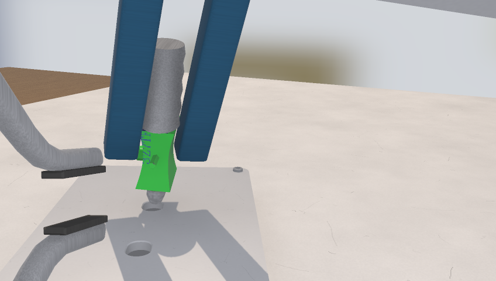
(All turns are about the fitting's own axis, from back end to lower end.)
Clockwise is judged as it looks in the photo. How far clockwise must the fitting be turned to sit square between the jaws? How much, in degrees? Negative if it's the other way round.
-17
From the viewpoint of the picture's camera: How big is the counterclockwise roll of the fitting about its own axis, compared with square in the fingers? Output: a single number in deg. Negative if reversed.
-17
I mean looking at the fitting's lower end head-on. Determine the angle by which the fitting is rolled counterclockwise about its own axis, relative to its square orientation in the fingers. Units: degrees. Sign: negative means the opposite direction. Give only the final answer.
17
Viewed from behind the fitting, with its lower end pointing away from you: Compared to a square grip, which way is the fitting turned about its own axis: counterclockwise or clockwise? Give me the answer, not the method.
clockwise
